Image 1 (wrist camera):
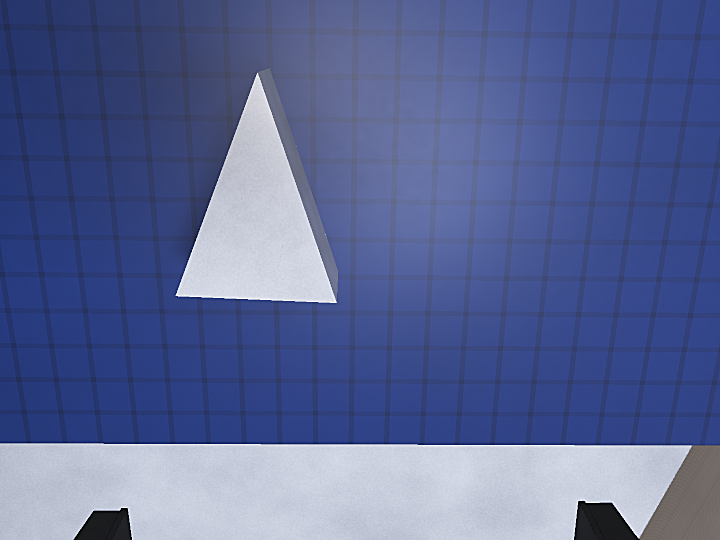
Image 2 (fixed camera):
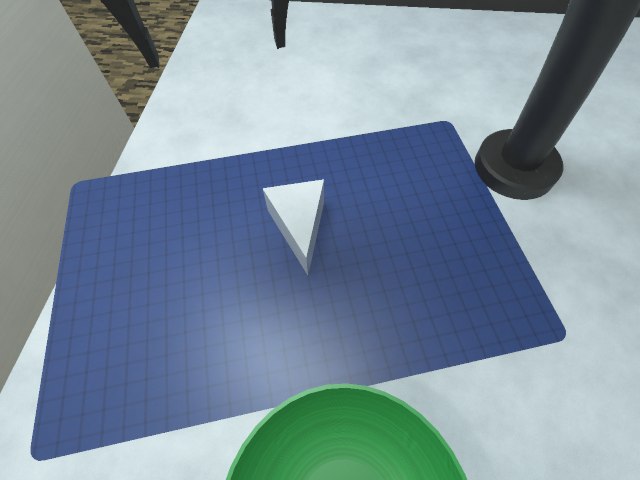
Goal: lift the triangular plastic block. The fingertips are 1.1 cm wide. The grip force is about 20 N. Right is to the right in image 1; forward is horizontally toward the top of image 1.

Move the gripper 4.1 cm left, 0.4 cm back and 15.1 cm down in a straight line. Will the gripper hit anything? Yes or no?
No
